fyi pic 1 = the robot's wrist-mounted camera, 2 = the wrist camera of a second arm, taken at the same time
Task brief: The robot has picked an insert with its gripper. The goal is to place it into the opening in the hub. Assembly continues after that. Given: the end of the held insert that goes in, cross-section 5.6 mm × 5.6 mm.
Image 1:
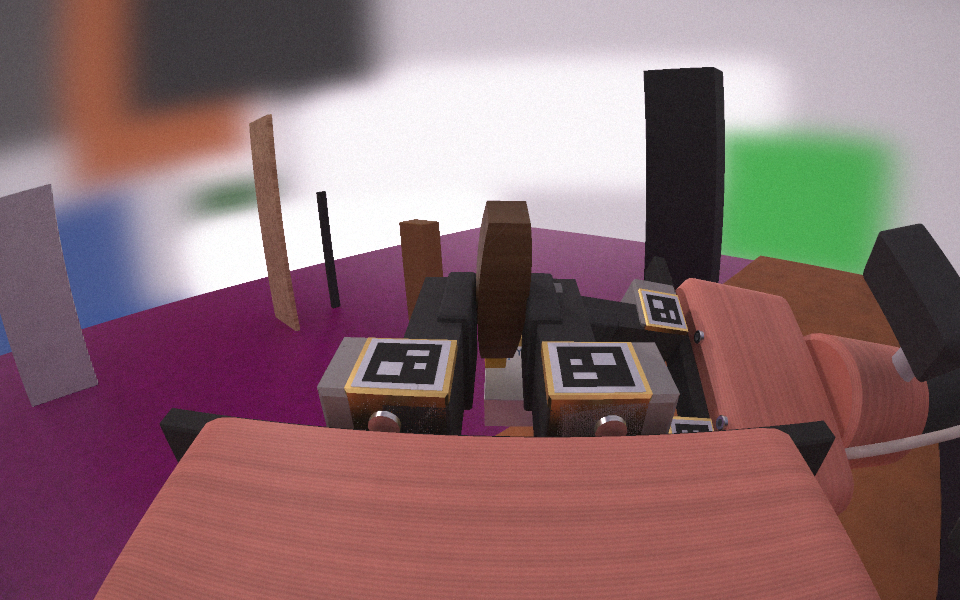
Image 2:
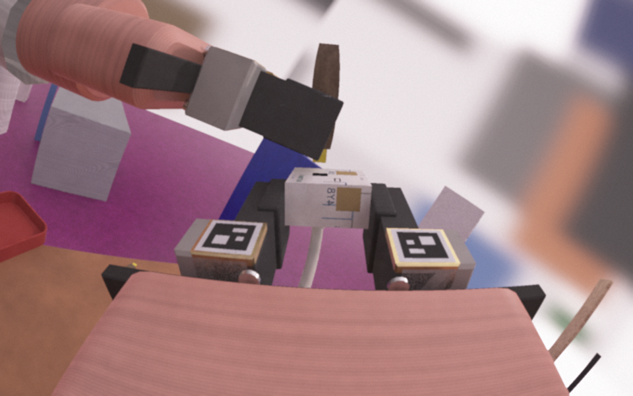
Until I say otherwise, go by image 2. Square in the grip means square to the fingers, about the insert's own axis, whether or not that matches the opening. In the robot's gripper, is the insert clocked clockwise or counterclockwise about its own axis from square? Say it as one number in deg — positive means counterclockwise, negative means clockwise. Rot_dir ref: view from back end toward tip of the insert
+4.6
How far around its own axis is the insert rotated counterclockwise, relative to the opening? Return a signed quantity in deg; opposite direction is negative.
+4.5
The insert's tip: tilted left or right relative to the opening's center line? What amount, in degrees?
2.6° left
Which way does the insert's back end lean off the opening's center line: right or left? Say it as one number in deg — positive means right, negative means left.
+2.6
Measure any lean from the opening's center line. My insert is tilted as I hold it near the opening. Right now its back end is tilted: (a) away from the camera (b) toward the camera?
b
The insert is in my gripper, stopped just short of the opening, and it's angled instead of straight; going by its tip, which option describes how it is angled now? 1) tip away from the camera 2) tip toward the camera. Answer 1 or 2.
1
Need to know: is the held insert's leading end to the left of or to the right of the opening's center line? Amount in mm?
0.6 mm left
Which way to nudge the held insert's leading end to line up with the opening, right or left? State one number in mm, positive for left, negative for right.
-0.6
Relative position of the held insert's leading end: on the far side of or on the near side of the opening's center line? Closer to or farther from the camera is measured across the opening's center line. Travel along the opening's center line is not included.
far side
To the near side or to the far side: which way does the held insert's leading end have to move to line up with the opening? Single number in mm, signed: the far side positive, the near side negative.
-11.7
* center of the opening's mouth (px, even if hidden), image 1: [535, 364]
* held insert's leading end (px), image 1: [494, 360]
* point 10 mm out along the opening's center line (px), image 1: [538, 344]
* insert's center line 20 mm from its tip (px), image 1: [499, 311]
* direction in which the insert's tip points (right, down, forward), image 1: [-0.03, 0.70, 0.71]
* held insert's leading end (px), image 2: [319, 161]
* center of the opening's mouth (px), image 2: [320, 174]
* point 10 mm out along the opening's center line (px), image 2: [320, 149]
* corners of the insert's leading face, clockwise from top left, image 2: [312, 159], [325, 160], [325, 163], [312, 162]
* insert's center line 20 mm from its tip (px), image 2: [322, 114]
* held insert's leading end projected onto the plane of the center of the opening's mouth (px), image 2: [318, 169]
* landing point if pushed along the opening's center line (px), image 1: [494, 367]
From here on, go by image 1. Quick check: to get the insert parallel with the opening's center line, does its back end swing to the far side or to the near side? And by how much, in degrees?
2.8° to the near side
